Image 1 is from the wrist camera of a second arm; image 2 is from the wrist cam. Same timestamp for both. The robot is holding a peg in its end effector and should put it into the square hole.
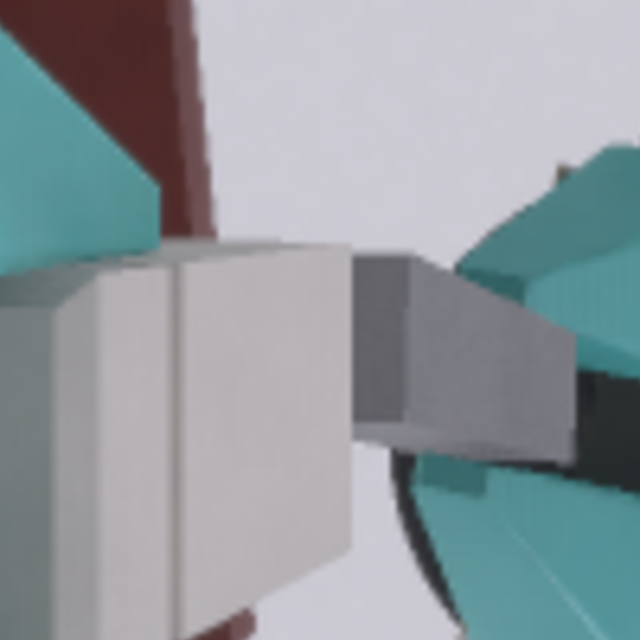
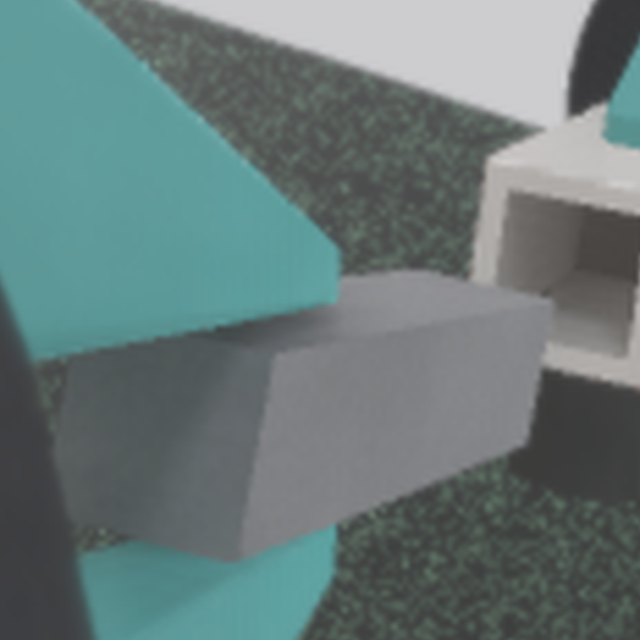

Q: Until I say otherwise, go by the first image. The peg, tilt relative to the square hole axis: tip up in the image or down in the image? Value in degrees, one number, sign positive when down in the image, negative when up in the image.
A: -8.8
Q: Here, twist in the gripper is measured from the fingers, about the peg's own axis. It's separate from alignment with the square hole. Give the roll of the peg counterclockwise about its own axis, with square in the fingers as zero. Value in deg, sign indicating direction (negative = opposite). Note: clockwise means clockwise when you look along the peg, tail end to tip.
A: -10.6
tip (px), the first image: (325, 335)
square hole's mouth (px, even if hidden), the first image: (205, 392)
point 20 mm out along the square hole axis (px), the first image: (296, 367)
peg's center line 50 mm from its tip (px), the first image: (477, 385)
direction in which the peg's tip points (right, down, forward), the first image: [-0.28, -0.16, -0.95]
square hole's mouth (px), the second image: (567, 274)
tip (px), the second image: (471, 356)
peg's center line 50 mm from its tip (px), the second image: (252, 411)
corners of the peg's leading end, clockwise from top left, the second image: (416, 268), (555, 299), (526, 444), (388, 410)
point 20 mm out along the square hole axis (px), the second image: (505, 316)
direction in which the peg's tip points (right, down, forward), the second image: [0.28, -0.03, 0.96]
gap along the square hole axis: 28.2 mm
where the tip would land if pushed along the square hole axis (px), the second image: (562, 291)
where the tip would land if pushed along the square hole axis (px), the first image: (202, 365)
